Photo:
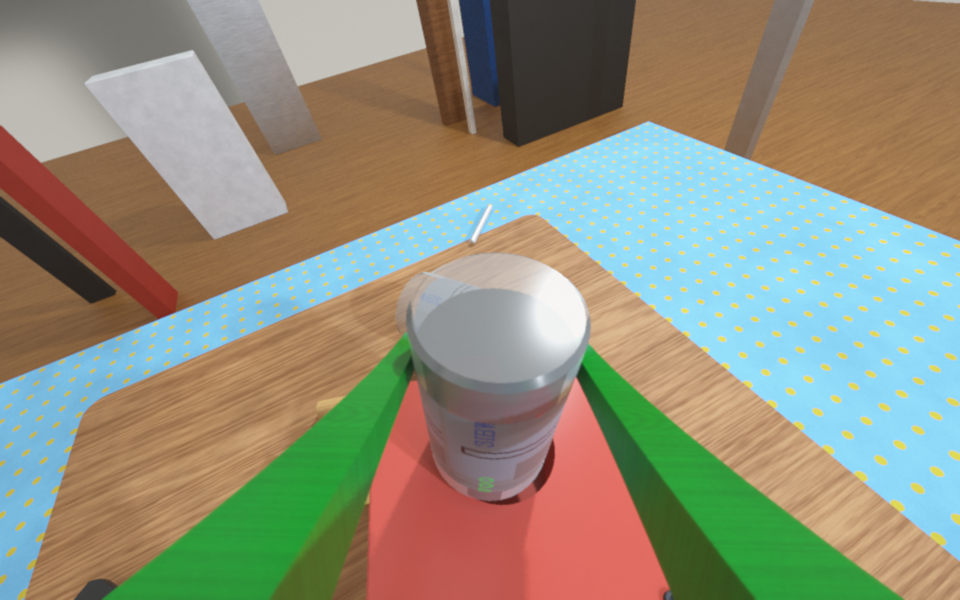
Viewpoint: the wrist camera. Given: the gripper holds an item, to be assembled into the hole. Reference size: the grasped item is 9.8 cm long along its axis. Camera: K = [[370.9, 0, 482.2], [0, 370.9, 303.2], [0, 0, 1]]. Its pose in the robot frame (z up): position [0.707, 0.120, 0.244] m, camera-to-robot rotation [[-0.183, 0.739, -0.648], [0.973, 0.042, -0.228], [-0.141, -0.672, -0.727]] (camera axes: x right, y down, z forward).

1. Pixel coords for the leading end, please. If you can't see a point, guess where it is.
(488, 440)
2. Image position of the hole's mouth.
(498, 443)
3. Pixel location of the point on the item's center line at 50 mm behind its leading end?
(492, 388)
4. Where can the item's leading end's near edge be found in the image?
(475, 495)
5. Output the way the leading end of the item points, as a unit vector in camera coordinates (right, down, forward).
[-0.02, 0.68, 0.73]
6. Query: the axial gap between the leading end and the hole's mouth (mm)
4.2 mm
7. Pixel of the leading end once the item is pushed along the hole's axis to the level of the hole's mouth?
(488, 443)
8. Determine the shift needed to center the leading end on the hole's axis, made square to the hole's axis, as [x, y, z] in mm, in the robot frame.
[-1.4, 5.2, -1.2]
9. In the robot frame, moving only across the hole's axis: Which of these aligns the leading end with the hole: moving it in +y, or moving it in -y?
+y
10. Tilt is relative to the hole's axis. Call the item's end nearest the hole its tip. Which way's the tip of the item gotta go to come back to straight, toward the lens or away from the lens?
Toward
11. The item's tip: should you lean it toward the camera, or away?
toward
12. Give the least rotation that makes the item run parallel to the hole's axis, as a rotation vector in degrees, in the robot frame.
[-3, -3, 0]
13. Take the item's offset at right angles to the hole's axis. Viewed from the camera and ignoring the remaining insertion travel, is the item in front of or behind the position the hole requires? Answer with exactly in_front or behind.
in_front
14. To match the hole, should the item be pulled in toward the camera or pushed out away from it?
Pushed out
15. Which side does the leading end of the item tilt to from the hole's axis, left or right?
Right
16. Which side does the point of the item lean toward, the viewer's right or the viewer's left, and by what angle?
The viewer's right, 3°
